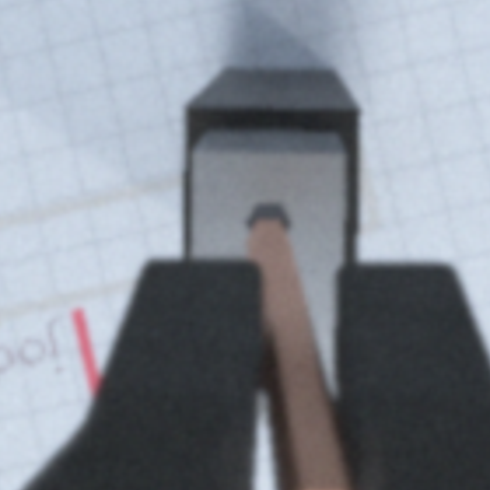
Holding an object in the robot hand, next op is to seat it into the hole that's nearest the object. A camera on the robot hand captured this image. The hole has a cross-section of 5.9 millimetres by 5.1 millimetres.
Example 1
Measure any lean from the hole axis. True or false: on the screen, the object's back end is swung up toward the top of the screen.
False
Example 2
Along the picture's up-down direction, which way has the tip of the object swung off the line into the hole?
Upward
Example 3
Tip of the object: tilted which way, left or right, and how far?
3° to the left
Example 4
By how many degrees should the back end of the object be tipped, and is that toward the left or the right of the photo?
3°, toward the left.
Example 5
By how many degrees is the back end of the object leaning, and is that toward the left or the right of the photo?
3°, toward the right.
